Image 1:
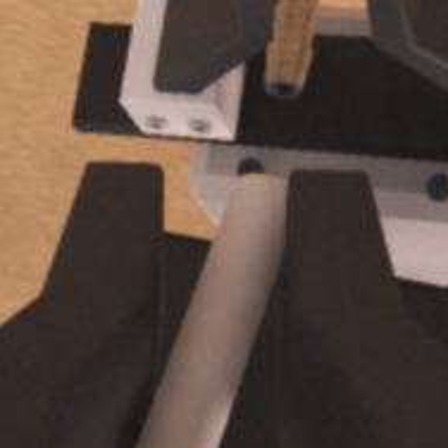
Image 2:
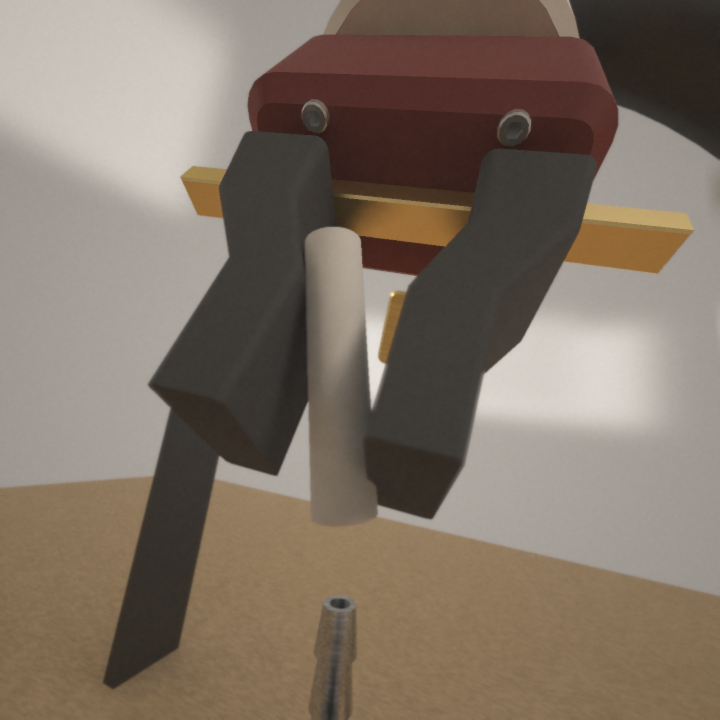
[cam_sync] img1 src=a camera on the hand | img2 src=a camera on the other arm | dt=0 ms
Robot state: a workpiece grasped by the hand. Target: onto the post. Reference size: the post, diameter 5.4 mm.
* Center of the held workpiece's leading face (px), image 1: (269, 191)
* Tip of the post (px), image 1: (283, 89)
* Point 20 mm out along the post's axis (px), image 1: (253, 244)
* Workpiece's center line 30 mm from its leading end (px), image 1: (182, 432)
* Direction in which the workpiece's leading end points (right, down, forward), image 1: [0.34, -0.86, 0.39]
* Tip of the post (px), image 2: (339, 603)
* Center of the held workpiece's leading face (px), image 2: (344, 518)
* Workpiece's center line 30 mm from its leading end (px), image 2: (334, 285)
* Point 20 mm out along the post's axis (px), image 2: (354, 440)
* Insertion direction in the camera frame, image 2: [-0.09, 0.97, -0.21]
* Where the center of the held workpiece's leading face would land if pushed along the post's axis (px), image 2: (335, 623)
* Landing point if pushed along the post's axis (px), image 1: (284, 110)
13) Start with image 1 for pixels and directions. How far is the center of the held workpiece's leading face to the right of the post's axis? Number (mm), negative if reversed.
1
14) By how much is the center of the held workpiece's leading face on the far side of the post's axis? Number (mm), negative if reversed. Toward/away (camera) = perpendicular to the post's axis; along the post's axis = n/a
5
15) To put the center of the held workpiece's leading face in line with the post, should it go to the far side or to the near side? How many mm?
Near side, 5 mm
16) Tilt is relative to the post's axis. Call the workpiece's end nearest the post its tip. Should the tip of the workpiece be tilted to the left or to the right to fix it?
The tip should be tilted to the left.
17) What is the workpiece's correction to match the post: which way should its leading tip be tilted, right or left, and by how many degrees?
Left, 8 degrees
